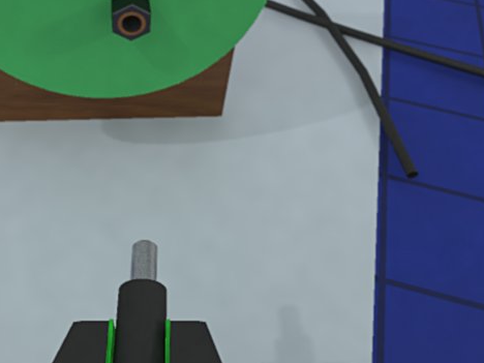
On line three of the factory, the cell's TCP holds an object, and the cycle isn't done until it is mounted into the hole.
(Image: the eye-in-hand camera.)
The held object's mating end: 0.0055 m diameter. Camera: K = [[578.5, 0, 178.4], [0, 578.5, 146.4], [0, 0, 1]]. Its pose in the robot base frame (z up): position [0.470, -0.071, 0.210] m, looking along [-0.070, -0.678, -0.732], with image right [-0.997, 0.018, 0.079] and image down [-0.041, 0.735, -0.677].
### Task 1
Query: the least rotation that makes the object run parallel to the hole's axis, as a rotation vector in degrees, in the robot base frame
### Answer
[0, 0, 7]

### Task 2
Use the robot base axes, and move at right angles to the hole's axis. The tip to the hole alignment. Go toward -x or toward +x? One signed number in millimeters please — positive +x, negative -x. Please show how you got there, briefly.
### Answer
Move to the right ≈ 1.9 mm, along [-0.99, -0.10, 0.09]
Move away from the viewer ≈ -2.4 mm, along [-0.09, -0.01, -1.00]
x: 1.9 × -0.99 + -2.4 × -0.09 = -1.7 mm
Answer: -1.7

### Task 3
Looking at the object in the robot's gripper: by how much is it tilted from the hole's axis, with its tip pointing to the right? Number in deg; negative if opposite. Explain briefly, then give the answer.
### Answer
Tip at (145, 244)
20 mm back along its center line: (140, 333)
If it were straight, that would be at (152, 333)
The difference has a component of 12.1 px to the left
At about 5.28 px/mm, that's 12.1 / 5.28 = 2.3 mm
Its back end leans asin(2.3 / 20) = 7° that way, so its tip points to the right
Answer: 7

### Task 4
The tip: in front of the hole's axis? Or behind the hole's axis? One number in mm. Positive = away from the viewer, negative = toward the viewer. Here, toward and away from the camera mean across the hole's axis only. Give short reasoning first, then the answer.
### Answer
Tip at (145, 244), hole at (131, 23)
Gap along the axis ≈ 76.0 mm
Pushed straight in, it lands at (126, 30)
Its miss has a component of 6.5 px away from the viewer
Scale that way ≈ 2.76 px/mm
Offset = 6.5 / 2.76 = 2.4 mm
Answer: 2.4

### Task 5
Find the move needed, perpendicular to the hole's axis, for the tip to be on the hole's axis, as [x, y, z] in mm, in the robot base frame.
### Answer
[-1.6, -0.2, 2.5]

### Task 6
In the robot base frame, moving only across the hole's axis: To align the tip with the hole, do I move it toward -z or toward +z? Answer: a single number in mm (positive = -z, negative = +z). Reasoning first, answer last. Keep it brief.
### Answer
Move to the right ≈ 1.9 mm, along [-0.99, -0.10, 0.09]
Move away from the viewer ≈ -2.4 mm, along [-0.09, -0.01, -1.00]
z: 1.9 × 0.09 + -2.4 × -1.0 = 2.6 mm
Answer: -2.6

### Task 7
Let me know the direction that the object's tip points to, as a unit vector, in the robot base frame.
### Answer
[-0.02, -1.00, -0.01]
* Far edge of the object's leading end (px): (145, 249)
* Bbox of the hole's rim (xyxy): [121, 15, 142, 32]
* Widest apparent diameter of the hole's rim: 21 px
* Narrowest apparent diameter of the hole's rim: 17 px
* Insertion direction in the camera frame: [-0.11, -0.74, 0.67]
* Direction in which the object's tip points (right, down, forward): [0.00, -0.73, 0.68]
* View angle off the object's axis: 56°
